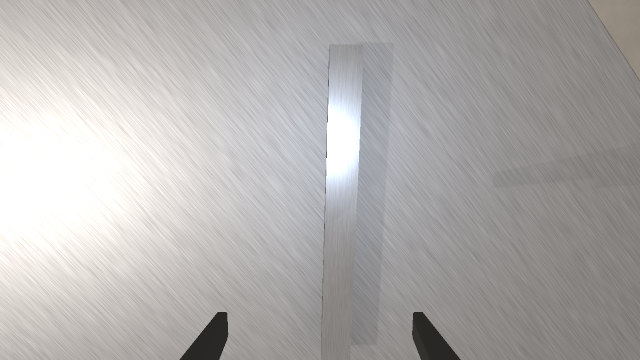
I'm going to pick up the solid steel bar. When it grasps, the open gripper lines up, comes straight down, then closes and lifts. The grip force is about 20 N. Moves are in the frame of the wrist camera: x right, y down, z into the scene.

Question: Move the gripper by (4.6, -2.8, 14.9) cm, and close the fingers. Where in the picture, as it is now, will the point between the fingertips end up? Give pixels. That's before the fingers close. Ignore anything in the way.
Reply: (379, 210)

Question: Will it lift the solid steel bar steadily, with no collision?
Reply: No

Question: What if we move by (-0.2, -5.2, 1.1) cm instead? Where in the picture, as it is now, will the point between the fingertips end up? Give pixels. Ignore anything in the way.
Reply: (313, 179)

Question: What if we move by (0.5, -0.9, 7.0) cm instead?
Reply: (328, 255)

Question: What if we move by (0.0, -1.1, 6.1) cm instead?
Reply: (320, 257)
